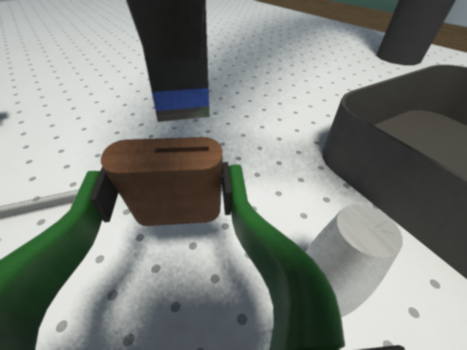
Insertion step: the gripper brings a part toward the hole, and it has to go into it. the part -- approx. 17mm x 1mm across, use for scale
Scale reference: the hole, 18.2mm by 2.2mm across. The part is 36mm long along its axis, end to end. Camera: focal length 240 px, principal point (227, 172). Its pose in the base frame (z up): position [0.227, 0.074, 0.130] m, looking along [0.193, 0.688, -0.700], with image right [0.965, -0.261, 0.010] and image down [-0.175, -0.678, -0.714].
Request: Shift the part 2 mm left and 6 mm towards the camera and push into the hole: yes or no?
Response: No. Swing the part's rear end 10 deg towards the camera, pivoting on its leading end. Turn it 8 deg clockwise, as seen from its rear end. Then make that move, and push it straight in.
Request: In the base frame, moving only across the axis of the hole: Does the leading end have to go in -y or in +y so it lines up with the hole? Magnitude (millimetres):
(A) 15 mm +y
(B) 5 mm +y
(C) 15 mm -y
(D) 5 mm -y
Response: D
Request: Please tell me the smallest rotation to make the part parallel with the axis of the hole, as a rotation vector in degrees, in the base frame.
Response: [10, -2, 0]
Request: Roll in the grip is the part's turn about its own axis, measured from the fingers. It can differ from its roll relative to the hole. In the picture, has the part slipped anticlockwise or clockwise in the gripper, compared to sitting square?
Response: anticlockwise
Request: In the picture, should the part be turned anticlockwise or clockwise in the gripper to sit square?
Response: clockwise
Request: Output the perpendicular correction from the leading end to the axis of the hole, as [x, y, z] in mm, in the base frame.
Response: [-2.4, -5.5, -0.9]
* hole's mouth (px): (182, 149)
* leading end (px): (183, 118)
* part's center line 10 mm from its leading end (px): (180, 89)
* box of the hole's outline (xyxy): [154, 145, 208, 152]
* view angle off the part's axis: 59 deg
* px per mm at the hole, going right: 3.0
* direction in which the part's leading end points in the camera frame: [-0.02, 0.72, 0.69]
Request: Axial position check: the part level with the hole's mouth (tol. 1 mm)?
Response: no
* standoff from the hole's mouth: 8 mm
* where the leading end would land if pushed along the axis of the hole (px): (186, 136)
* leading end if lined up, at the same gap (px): (179, 131)
